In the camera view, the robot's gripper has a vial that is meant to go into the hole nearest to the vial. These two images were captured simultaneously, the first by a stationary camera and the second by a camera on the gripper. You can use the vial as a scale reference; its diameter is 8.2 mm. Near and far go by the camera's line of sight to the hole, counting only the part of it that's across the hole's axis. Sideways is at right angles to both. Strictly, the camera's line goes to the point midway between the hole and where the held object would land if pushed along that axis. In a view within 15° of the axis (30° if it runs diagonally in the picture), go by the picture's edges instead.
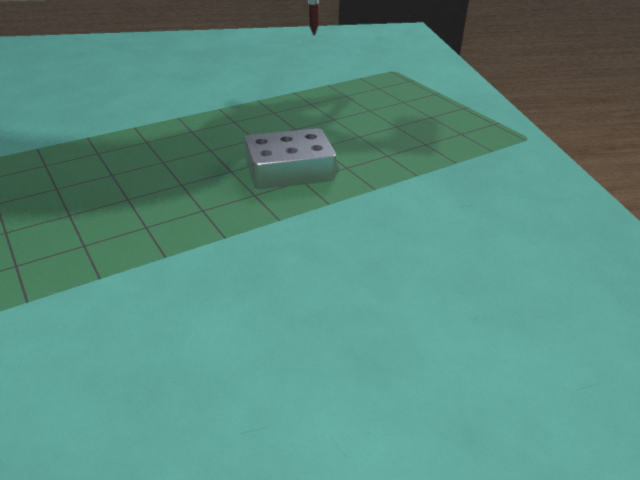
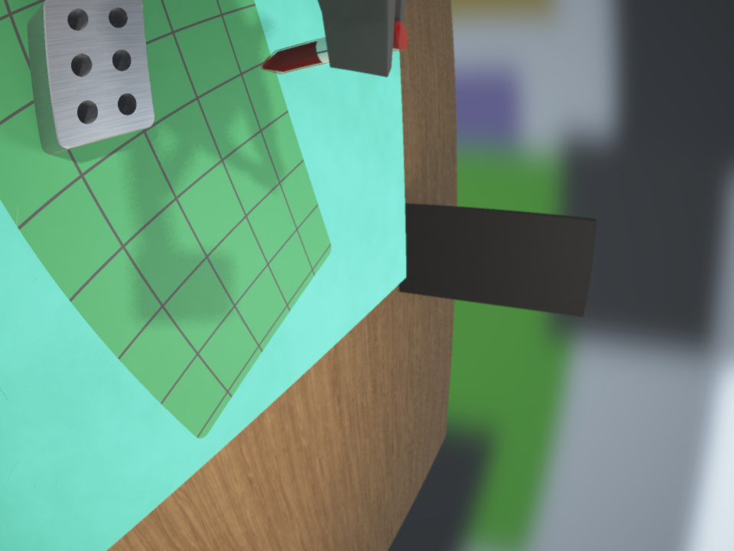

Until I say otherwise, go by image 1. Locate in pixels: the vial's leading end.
(314, 35)

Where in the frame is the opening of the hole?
(310, 136)

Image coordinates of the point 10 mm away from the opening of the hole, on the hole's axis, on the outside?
(310, 126)

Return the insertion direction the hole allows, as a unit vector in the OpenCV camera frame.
[-0.01, 0.80, 0.60]

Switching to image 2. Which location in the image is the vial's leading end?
(262, 67)

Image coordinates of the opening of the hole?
(127, 104)

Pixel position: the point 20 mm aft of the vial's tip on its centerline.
(312, 53)

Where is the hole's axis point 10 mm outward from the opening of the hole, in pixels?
(138, 100)

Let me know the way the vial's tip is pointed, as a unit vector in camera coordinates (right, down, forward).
[-0.88, -0.09, 0.46]

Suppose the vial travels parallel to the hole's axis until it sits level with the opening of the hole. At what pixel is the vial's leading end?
(125, 107)

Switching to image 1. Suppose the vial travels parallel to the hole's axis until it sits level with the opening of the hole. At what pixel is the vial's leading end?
(312, 137)

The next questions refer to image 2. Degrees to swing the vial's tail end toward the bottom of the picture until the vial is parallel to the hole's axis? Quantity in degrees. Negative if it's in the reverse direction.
3

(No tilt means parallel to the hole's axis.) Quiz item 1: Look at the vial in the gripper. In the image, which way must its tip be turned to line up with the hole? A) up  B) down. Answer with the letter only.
A

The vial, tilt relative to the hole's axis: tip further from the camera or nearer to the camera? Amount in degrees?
1° further

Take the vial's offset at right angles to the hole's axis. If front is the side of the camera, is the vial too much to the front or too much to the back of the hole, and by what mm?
Too much to the front, 1.4 mm.

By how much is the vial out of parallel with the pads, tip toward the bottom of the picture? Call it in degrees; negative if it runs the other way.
1

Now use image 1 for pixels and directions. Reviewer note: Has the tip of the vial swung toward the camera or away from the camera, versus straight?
The tip has swung 2° away from the camera.

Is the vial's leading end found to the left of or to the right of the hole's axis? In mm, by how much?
1.8 mm right

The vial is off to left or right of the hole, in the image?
Right
